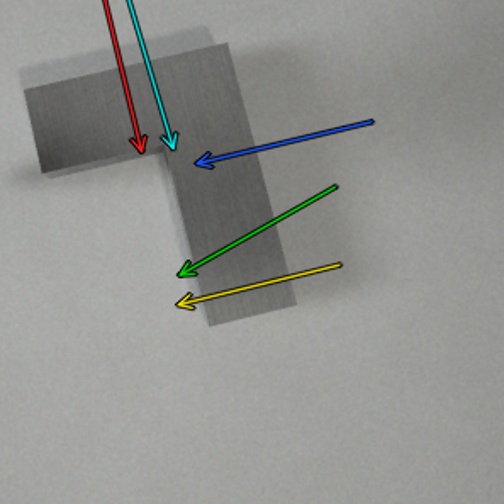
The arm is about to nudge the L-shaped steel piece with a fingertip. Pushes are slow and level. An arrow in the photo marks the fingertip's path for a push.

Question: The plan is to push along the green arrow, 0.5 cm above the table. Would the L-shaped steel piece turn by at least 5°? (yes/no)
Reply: yes
